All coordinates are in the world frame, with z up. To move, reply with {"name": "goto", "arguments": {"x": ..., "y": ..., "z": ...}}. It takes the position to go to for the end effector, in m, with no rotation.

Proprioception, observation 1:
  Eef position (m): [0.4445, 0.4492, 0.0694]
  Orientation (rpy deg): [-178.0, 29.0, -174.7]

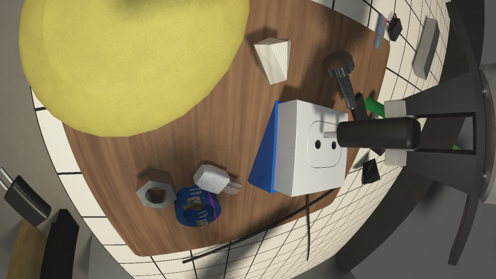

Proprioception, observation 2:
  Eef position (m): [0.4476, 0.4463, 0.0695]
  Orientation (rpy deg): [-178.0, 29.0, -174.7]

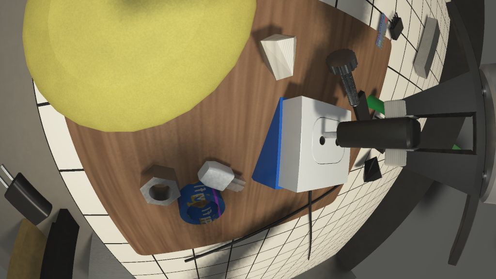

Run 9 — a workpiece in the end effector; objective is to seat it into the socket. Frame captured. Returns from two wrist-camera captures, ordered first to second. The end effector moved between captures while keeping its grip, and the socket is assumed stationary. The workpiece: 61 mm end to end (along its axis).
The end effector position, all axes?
[0.4476, 0.4463, 0.0695]

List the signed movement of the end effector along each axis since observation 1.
[0.0031, -0.0029, 0.0001]
